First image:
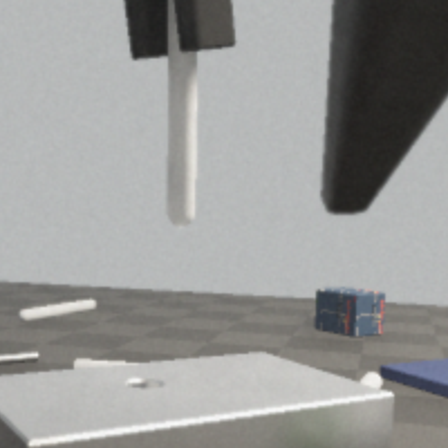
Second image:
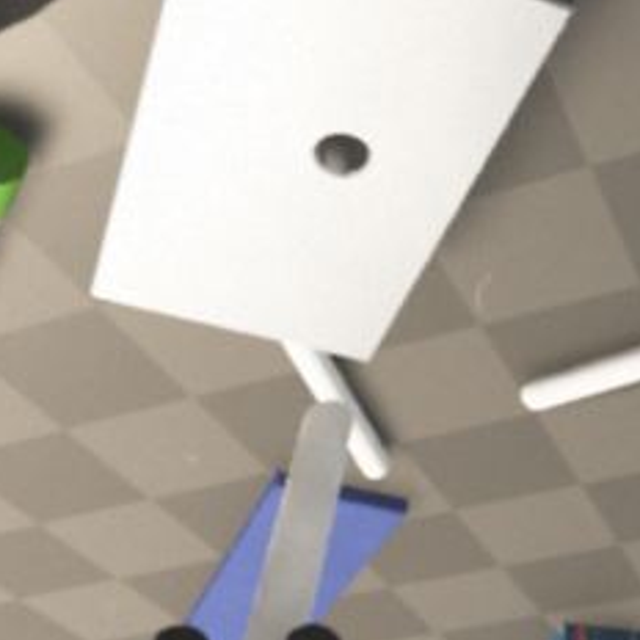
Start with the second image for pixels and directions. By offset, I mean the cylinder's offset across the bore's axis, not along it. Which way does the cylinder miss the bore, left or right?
right
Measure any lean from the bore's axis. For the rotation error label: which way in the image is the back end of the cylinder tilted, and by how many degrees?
Left, 6°
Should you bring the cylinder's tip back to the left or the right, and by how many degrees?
The left, 6°
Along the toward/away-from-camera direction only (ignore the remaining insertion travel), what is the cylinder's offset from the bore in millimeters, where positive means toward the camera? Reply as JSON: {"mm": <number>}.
{"mm": -14.7}
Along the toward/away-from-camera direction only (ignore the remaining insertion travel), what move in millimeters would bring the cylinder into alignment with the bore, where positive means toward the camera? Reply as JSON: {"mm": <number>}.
{"mm": 14.7}
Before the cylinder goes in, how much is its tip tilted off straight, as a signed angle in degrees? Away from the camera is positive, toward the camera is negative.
+7°
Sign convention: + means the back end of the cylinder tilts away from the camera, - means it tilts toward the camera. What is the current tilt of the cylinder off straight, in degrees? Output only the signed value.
-7
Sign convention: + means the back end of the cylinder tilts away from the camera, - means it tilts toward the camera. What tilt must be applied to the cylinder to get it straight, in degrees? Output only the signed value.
+7
